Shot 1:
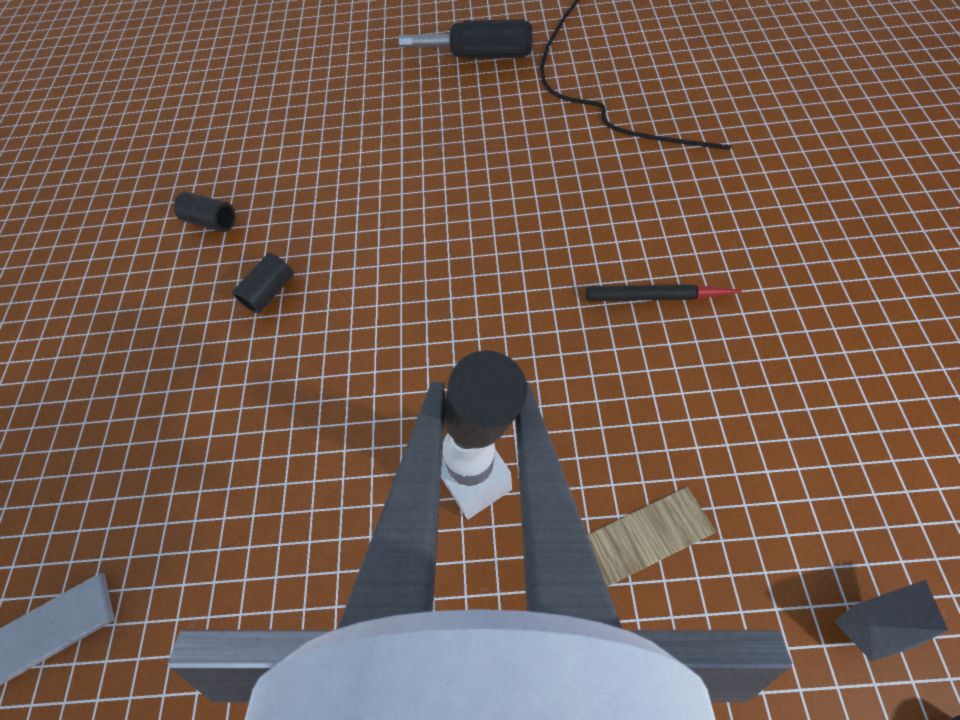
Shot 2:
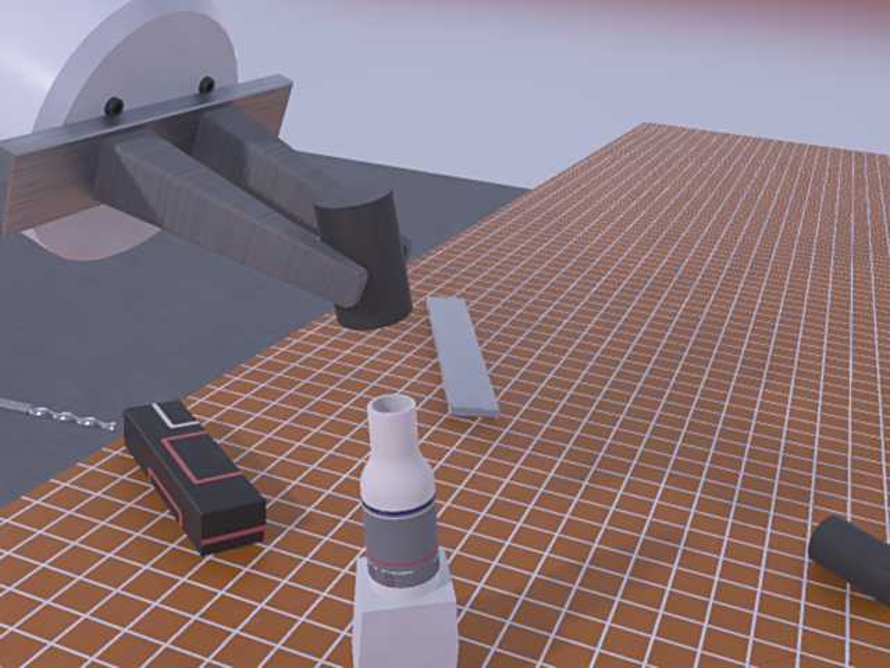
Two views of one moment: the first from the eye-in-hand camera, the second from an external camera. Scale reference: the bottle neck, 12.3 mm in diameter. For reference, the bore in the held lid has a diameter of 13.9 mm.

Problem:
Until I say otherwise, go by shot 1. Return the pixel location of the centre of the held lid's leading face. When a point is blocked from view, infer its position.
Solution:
[475, 416]
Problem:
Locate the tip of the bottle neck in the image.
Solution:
[467, 434]
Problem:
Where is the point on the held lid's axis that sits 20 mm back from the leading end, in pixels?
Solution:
[483, 399]
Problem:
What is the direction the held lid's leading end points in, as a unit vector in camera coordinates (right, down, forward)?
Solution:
[-0.10, 0.31, 0.94]
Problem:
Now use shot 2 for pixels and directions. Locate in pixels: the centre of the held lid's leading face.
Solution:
[375, 313]
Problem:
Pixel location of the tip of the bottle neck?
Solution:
[391, 404]
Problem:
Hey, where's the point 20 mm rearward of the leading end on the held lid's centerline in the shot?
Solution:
[360, 236]
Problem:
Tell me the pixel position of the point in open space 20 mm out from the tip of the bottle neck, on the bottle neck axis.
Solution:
[385, 330]
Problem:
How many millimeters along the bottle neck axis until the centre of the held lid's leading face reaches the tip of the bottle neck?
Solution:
25.5 mm
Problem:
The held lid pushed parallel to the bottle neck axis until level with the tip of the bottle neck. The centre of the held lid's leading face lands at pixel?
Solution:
[382, 408]
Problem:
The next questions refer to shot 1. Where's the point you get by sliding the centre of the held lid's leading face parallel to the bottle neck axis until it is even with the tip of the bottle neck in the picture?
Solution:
[476, 436]
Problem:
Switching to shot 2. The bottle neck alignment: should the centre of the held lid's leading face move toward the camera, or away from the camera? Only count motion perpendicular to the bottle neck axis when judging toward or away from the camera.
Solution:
away
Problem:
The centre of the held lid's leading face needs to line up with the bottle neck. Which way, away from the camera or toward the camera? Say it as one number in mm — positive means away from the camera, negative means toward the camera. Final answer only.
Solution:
2.1
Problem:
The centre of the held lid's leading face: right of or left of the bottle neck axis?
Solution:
left
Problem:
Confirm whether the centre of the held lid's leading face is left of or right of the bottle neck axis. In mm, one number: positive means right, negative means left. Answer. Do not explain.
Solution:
-2.2
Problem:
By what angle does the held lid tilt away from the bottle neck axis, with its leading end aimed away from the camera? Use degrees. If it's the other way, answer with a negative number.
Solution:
3
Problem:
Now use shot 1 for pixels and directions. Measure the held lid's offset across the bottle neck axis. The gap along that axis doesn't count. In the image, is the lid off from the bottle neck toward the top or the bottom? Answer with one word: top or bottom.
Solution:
bottom
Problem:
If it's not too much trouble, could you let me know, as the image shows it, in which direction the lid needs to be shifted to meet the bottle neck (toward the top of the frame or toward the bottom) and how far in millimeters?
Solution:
Toward the top of the frame, 0.9 mm
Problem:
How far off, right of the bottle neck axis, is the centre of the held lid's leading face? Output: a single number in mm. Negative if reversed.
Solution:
2.9
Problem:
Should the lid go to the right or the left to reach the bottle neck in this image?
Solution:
The left
